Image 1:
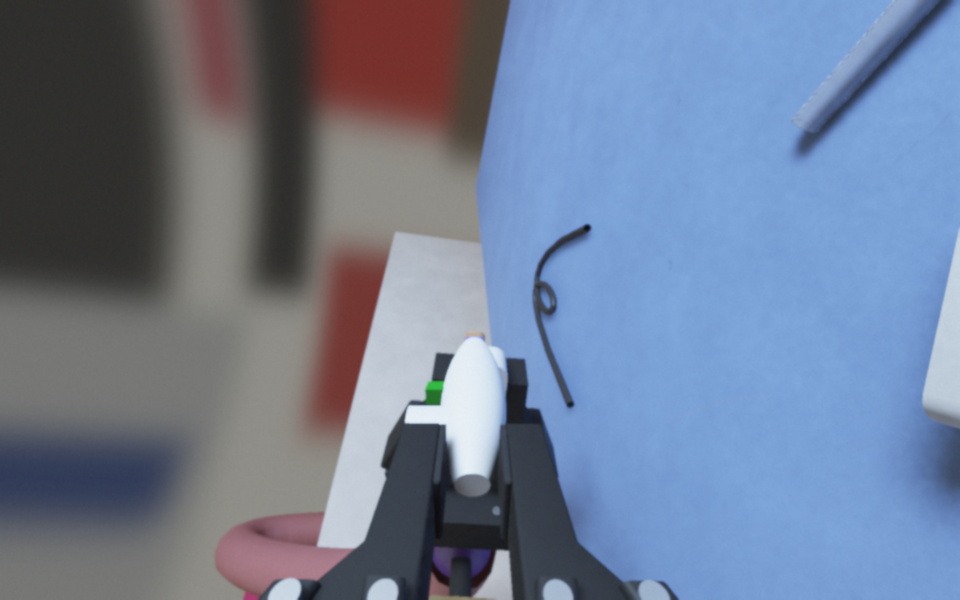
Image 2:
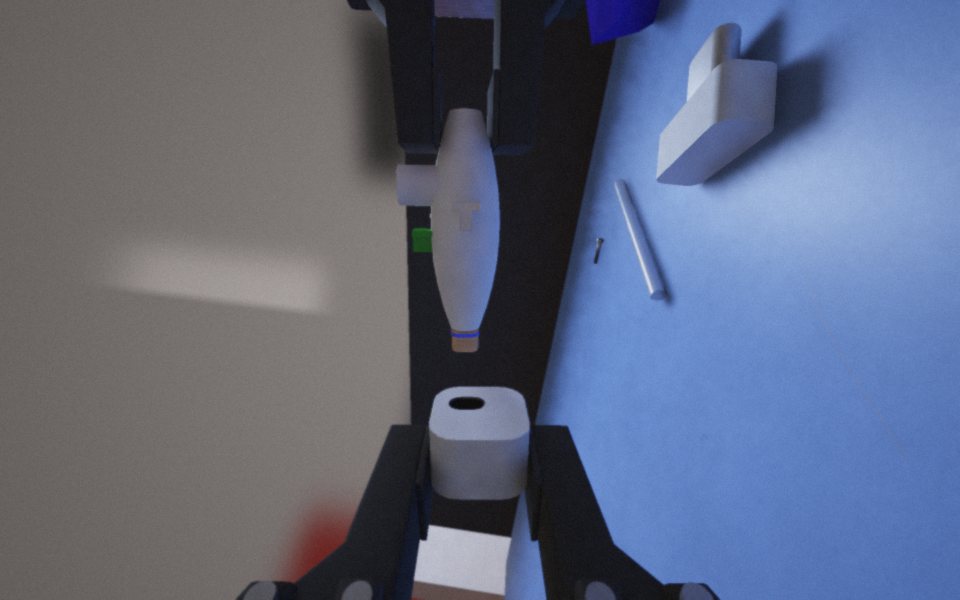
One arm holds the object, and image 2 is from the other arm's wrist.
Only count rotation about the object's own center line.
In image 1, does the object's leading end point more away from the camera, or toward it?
away
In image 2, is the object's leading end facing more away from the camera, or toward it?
away
